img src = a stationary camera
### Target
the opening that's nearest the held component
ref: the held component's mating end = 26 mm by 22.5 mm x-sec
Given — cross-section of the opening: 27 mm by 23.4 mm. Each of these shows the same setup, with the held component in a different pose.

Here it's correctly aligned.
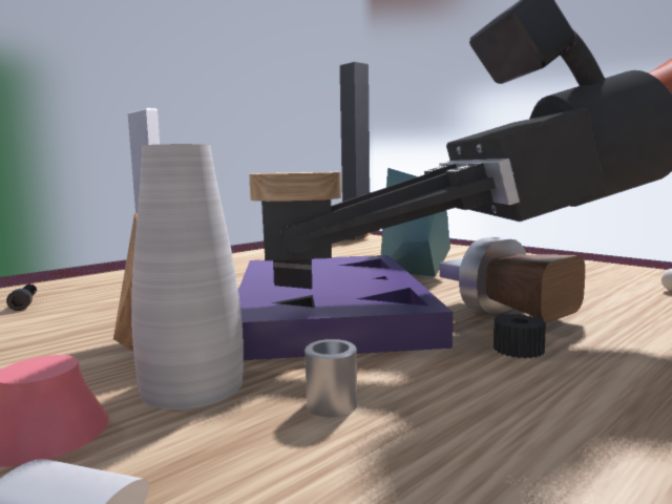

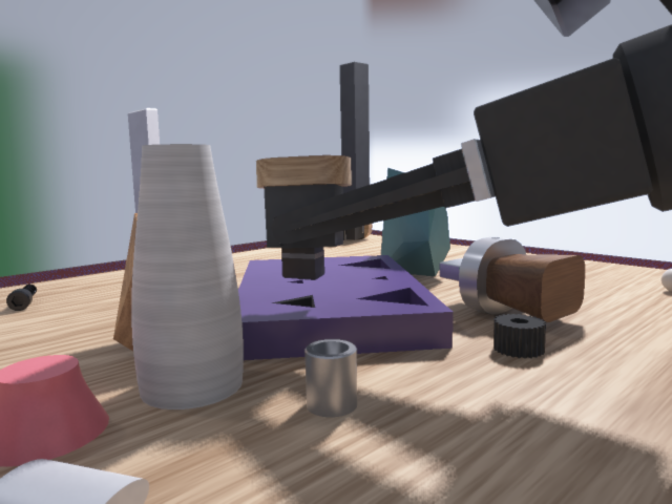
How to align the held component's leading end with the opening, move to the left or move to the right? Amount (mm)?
left, 5.2 mm
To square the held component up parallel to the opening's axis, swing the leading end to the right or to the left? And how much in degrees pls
0 deg
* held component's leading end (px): (307, 277)
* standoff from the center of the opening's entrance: 18.0 mm

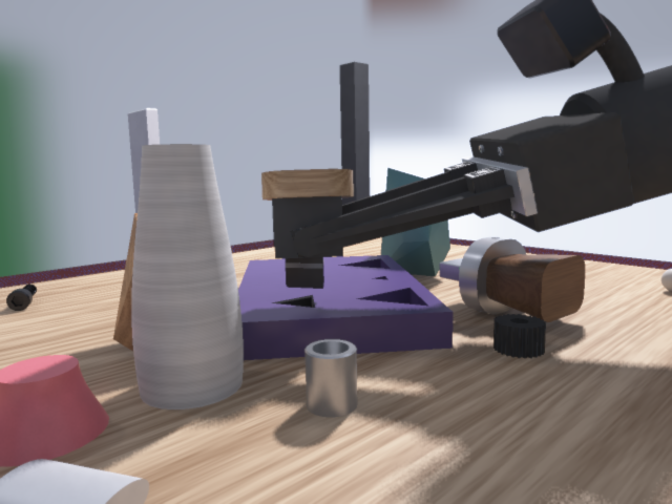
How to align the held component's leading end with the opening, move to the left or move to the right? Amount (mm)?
left, 7.4 mm
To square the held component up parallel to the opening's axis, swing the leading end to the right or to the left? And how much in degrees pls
0 deg
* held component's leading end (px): (311, 286)
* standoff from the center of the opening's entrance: 10.8 mm

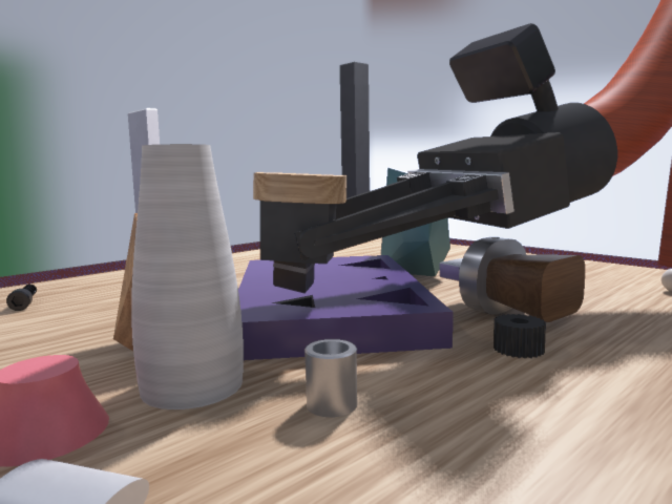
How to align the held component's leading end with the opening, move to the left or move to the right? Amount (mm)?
right, 0.9 mm
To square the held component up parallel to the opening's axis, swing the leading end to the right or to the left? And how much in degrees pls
right, 3 deg
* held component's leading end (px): (297, 287)
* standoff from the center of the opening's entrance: 9.7 mm

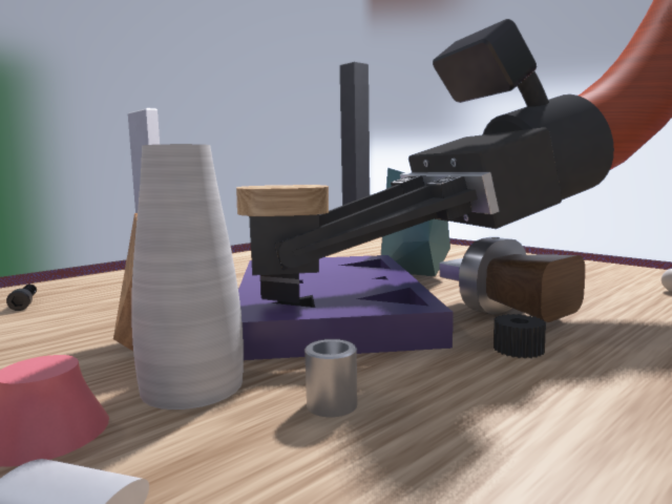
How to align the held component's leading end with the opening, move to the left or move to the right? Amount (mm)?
right, 8.1 mm
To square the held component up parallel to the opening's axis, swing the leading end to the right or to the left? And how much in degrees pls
0 deg
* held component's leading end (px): (286, 298)
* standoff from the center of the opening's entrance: 2.6 mm

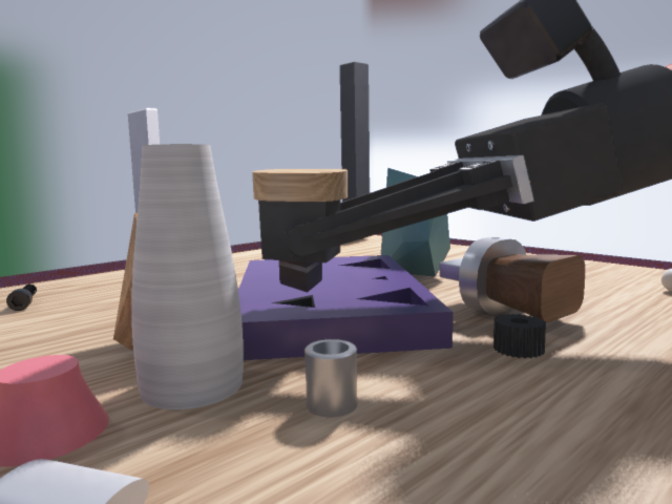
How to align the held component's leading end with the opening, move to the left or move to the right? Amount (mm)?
left, 2.5 mm
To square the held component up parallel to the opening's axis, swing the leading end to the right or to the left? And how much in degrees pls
0 deg
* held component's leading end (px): (303, 285)
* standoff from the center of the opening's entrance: 11.7 mm

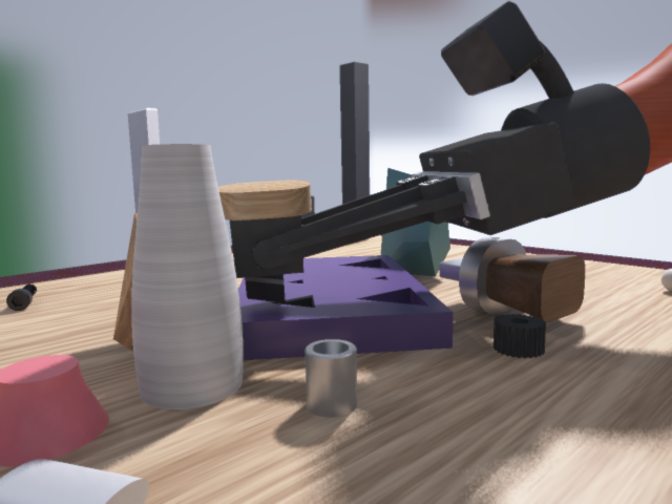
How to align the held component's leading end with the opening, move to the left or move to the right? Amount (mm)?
right, 16.3 mm
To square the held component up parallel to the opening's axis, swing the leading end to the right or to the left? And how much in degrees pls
left, 2 deg
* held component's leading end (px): (272, 296)
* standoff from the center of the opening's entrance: 4.0 mm

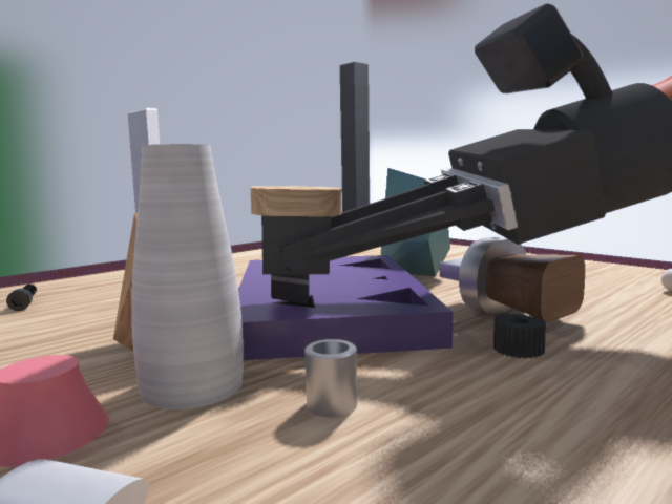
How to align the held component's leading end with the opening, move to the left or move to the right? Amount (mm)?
right, 2.1 mm
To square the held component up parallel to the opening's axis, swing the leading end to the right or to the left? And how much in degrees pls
right, 2 deg
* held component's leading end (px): (295, 298)
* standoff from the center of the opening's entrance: 1.8 mm
